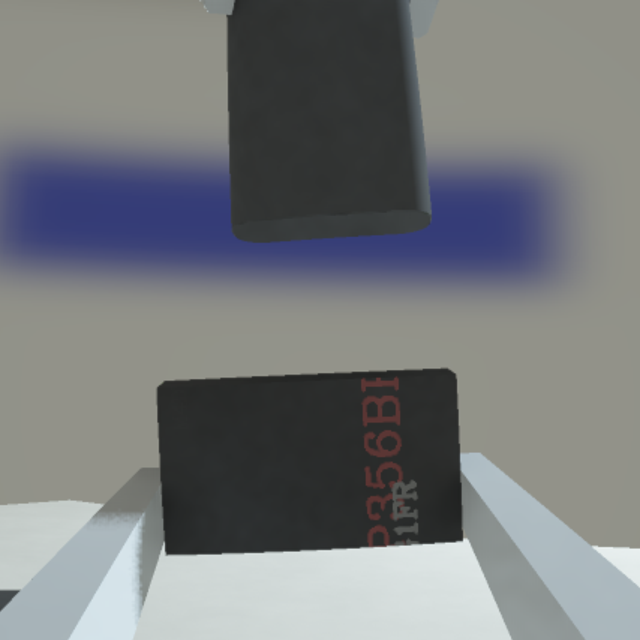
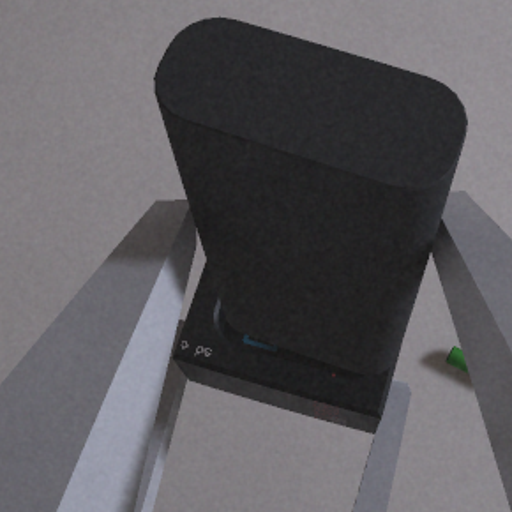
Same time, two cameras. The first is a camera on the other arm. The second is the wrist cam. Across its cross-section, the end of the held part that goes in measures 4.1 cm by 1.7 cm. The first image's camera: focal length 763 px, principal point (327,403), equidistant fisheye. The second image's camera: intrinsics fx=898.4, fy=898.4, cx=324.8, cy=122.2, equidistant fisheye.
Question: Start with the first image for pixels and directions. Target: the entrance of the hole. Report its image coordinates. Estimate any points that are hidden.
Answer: (312,378)

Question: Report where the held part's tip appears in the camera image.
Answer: (331,227)

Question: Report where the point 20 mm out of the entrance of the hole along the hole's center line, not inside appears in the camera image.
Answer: (308,282)

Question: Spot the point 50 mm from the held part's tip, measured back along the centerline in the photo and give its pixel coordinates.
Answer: (318,19)

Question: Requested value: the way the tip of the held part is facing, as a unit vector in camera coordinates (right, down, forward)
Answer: [0.06, 1.00, -0.05]

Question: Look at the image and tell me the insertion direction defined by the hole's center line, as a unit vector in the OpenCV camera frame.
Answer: [0.05, 1.00, -0.01]

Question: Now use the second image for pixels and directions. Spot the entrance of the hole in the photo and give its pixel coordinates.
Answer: (299,325)

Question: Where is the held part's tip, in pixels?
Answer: (313,319)

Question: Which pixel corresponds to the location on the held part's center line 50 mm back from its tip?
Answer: (311,235)

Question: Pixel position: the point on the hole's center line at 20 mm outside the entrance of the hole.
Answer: (298,305)

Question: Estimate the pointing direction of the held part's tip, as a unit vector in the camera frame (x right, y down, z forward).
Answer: [-0.01, 0.49, 0.87]

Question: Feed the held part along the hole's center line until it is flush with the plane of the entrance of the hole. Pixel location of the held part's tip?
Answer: (313,349)

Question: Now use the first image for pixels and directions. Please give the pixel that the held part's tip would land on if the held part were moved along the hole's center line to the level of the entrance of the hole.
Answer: (338,375)

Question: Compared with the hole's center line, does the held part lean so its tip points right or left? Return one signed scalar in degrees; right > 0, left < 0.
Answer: 1

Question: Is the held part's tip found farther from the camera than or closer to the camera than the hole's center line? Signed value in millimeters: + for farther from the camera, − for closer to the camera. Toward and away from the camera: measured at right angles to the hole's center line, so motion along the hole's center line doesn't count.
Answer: -4.9

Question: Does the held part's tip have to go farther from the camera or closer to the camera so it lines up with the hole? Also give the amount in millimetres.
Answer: farther, 4.9 mm

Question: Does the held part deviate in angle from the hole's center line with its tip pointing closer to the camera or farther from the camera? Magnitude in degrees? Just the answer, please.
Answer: closer, 2°

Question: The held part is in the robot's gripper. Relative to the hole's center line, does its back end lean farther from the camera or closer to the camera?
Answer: farther

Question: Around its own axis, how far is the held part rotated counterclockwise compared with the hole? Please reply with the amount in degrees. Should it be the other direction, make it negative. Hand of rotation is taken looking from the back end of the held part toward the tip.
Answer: -4

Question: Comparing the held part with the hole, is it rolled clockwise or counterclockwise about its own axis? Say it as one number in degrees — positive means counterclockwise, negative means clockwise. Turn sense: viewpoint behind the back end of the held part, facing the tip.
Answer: -4

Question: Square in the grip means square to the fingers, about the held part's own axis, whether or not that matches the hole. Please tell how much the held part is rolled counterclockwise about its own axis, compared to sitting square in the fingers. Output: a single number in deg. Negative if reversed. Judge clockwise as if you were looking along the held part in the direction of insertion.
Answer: -22

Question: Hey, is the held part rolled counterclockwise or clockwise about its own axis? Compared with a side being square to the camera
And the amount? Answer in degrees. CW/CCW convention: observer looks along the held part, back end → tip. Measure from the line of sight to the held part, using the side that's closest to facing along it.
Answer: clockwise, 1°

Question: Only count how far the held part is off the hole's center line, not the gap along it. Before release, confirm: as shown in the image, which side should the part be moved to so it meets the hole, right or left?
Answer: Left

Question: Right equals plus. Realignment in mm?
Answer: -5.4 mm

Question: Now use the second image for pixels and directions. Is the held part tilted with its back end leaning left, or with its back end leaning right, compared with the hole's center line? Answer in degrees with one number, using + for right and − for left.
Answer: 0
